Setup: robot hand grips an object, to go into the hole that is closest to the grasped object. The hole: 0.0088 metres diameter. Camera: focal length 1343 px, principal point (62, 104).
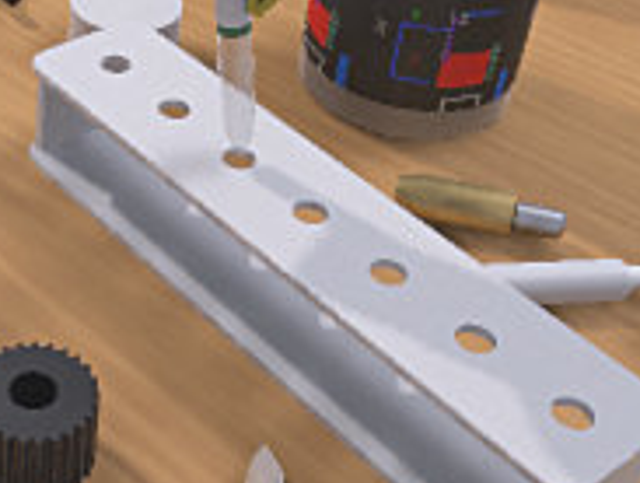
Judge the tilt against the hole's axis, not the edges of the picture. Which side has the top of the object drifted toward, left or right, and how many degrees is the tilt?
Left, 9.8°

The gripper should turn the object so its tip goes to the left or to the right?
So the tip goes to the left.

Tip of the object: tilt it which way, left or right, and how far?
9.8° to the left

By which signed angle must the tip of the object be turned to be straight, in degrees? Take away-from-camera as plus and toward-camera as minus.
+4.7°

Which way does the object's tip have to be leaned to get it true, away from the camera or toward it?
Away
